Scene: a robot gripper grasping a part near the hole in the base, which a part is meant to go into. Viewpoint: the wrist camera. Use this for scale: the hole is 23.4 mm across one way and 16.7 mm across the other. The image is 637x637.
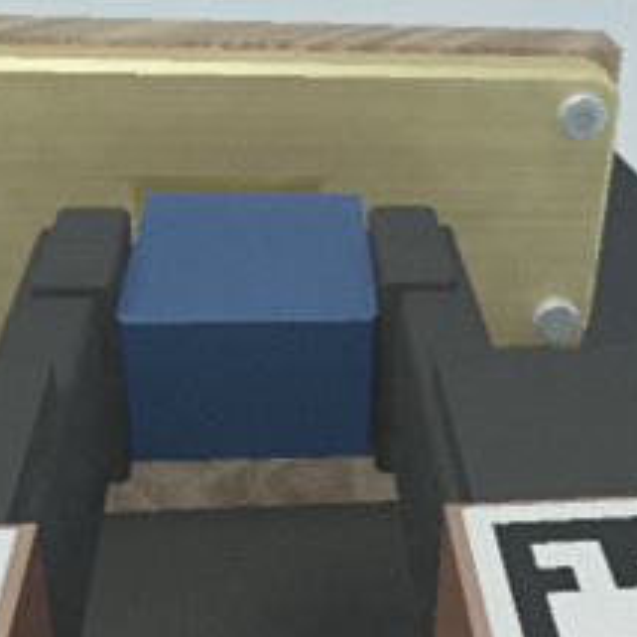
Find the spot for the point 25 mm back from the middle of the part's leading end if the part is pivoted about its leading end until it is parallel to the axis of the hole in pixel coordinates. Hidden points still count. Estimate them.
(256, 380)

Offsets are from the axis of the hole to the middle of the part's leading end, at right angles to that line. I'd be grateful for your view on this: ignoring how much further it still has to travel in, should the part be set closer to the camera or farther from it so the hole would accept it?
farther

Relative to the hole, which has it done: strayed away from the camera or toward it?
toward

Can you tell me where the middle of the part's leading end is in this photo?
(256, 256)

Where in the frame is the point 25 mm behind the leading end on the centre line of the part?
(250, 380)

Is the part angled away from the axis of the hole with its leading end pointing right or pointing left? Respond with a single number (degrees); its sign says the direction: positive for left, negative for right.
-1

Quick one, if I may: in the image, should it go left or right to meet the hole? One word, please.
left

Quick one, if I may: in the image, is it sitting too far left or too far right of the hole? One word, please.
right

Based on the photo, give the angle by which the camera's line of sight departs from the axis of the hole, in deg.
27 degrees

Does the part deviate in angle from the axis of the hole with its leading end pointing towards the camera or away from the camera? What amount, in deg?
0 degrees

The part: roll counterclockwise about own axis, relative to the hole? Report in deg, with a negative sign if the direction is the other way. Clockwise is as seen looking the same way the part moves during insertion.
0

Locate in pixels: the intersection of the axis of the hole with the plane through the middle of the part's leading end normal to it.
(224, 323)

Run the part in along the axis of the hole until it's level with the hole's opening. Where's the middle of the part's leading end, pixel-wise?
(257, 188)

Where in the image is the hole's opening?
(228, 250)

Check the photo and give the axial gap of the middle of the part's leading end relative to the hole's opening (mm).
18.8 mm

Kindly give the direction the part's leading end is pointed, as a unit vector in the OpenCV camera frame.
[-0.12, -0.47, 0.87]
